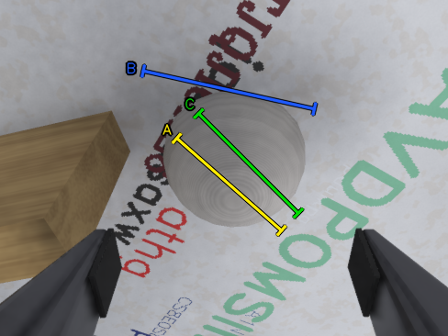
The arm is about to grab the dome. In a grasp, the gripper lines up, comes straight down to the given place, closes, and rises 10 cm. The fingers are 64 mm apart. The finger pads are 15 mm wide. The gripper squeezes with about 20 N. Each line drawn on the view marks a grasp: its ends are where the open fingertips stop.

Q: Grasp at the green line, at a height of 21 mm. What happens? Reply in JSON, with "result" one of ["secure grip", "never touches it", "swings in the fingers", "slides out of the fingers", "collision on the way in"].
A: {"result": "slides out of the fingers"}
